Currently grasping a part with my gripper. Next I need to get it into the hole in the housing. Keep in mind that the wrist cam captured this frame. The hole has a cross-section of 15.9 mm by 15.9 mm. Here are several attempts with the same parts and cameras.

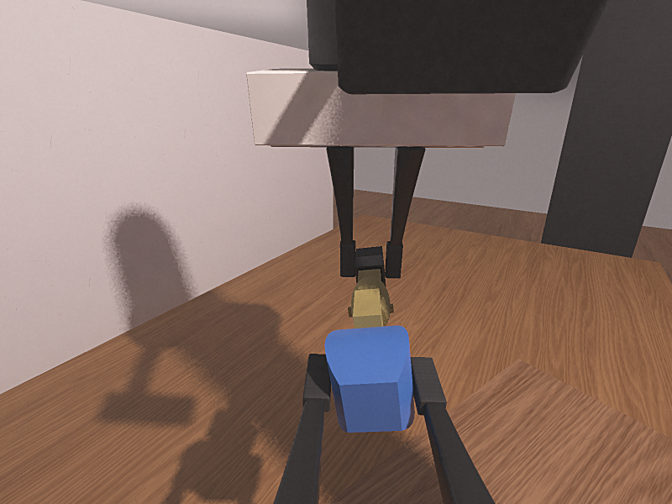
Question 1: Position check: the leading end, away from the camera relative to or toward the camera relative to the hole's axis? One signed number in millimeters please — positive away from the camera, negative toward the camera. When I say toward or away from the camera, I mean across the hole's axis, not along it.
0
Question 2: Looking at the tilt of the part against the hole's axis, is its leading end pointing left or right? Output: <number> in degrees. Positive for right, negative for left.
0
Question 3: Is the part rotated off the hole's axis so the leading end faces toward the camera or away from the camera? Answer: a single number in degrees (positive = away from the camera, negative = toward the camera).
0
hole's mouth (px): [370, 279]
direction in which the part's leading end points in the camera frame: [0.08, -0.38, 0.92]

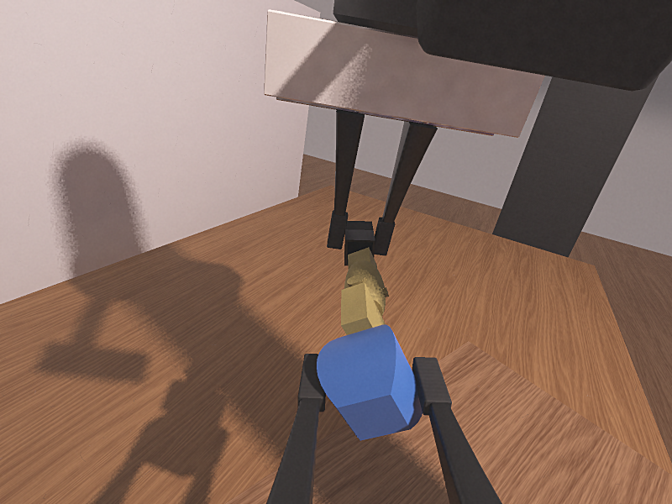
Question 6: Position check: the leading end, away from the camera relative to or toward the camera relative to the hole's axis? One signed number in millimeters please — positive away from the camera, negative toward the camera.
2
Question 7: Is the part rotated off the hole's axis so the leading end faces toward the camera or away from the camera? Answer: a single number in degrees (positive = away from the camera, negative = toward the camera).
-6
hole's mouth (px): [359, 253]
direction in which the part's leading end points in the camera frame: [0.02, -0.55, 0.84]

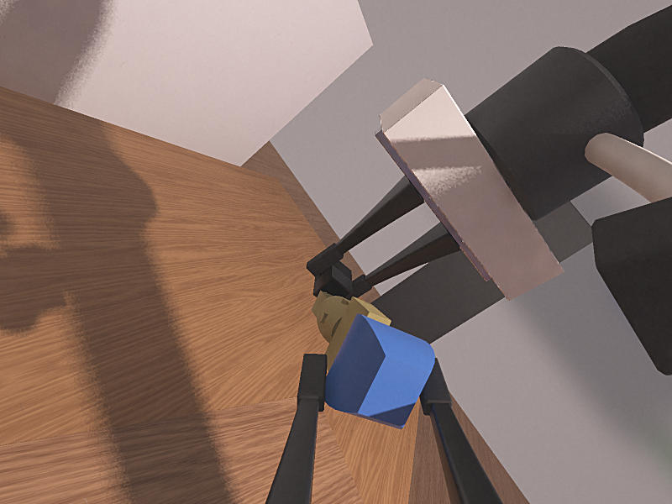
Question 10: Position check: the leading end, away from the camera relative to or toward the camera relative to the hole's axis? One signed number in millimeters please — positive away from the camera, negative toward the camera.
5
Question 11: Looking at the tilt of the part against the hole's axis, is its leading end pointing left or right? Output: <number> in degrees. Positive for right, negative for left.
-15
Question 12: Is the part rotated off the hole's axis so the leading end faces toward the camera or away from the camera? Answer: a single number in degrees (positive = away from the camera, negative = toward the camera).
15
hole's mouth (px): [332, 293]
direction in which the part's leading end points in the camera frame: [-0.27, -0.17, 0.95]

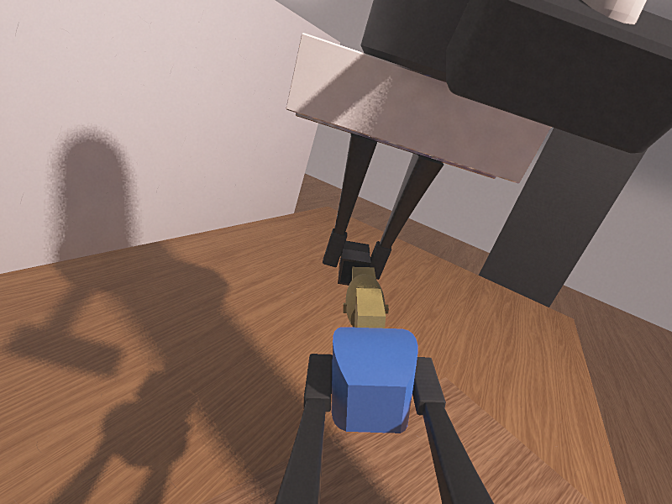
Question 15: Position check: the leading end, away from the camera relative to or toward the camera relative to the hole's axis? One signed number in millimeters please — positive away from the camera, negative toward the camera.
1
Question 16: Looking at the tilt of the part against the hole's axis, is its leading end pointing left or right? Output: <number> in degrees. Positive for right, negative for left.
-1
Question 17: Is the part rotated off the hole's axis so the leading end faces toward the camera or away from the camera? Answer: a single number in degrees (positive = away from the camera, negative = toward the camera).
-1
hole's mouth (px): [353, 273]
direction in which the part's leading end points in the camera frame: [0.02, -0.40, 0.92]

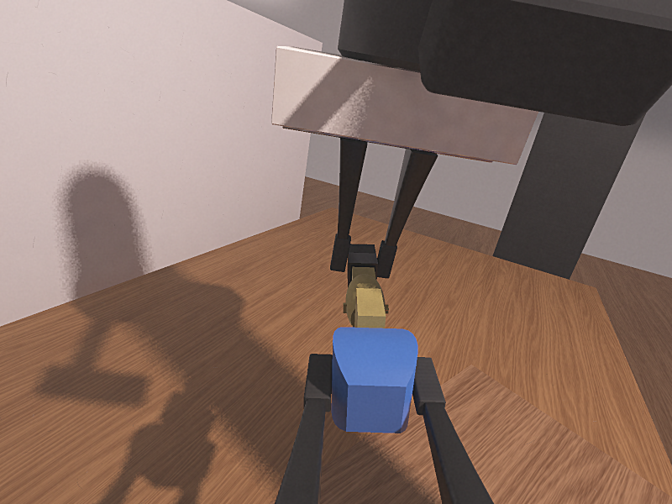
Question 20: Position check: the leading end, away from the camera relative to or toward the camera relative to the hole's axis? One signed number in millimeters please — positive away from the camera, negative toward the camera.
0
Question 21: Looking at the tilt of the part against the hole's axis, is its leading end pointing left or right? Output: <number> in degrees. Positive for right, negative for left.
0
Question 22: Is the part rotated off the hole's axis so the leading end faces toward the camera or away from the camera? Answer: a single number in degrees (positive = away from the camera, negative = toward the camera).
0
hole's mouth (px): [362, 276]
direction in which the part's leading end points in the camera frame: [0.02, -0.40, 0.92]

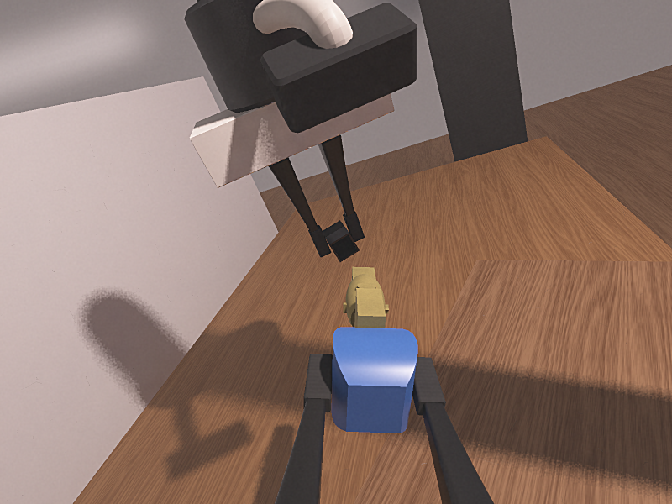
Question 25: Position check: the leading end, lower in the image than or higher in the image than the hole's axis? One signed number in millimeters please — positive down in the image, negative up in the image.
-5
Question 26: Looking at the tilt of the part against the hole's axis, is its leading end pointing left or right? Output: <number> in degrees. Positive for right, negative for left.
14
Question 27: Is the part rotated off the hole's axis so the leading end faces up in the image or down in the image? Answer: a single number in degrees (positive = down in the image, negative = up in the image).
-1
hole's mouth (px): [344, 247]
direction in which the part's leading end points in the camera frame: [0.02, -0.40, 0.92]

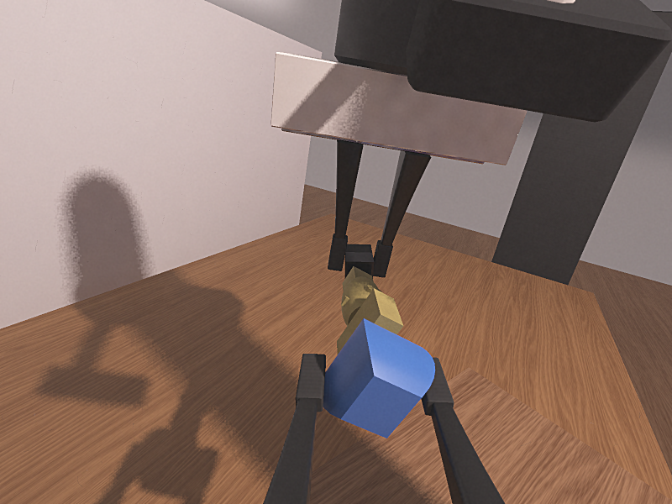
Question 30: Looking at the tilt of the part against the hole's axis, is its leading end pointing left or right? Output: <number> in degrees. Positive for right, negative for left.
-3
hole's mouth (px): [359, 274]
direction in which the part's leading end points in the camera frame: [-0.03, -0.38, 0.92]

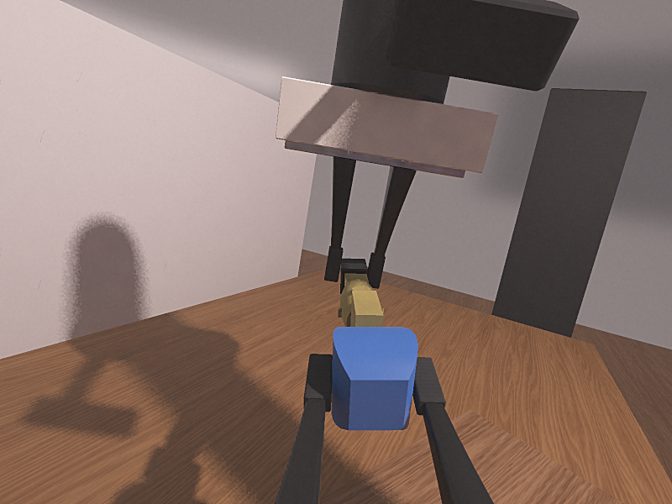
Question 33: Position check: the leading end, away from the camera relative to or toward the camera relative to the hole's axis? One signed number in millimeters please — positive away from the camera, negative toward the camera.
-4
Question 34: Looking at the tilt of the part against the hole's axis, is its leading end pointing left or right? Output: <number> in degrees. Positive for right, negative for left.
-2
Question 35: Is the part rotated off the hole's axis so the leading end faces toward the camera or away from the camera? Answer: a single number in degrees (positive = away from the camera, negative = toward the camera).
-9
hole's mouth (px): [353, 281]
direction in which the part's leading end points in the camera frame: [-0.03, -0.34, 0.94]
